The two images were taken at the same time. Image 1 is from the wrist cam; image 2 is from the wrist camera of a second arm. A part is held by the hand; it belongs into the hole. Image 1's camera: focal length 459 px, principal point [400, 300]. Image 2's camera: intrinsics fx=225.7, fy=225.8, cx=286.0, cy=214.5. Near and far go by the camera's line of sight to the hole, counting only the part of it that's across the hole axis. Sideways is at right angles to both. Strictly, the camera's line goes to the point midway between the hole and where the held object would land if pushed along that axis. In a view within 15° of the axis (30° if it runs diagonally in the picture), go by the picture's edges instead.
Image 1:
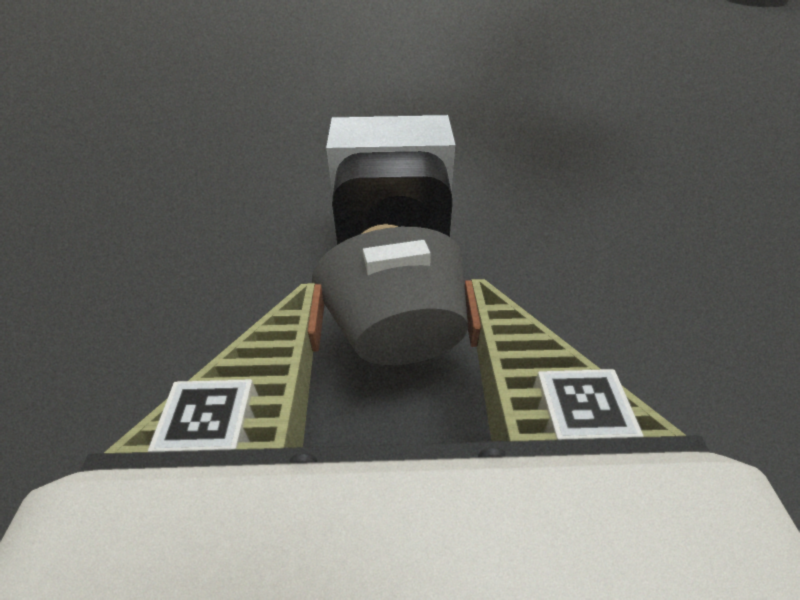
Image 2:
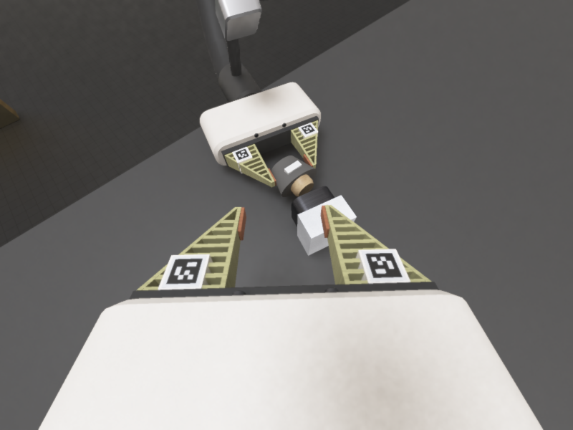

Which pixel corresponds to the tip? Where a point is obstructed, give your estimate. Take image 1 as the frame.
[382, 251]
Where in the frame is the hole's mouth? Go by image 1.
[398, 226]
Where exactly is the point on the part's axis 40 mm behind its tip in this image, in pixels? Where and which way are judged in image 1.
[412, 336]
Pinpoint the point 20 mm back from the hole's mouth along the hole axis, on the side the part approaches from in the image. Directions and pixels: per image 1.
[400, 263]
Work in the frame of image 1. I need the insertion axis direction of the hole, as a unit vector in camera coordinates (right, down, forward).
[-0.03, -0.70, 0.71]
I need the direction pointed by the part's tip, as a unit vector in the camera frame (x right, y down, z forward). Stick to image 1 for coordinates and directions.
[-0.22, -0.64, 0.74]
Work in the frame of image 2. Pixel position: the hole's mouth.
[307, 202]
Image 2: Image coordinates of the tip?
[306, 190]
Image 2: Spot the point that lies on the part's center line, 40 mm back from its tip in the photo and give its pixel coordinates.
[282, 164]
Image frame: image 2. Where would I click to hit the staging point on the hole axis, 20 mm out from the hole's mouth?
[298, 187]
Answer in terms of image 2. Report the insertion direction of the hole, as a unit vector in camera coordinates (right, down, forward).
[0.43, 0.80, -0.42]
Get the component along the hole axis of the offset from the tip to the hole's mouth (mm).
13.7 mm
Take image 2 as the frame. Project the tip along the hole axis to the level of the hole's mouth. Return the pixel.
[312, 200]
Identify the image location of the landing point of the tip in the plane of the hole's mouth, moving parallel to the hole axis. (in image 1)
[382, 226]
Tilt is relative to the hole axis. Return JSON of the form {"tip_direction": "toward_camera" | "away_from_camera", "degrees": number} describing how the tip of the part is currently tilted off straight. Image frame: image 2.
{"tip_direction": "away_from_camera", "degrees": 7}
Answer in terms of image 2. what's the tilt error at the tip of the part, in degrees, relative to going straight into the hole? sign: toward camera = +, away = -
-7°
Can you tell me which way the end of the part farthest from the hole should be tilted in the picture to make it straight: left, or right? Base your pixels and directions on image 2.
Right
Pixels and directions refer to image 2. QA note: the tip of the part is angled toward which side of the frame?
Right
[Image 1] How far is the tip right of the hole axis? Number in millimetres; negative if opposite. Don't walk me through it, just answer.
-5.7
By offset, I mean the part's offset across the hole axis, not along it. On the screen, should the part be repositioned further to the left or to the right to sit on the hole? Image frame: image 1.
It should be repositioned further to the right.
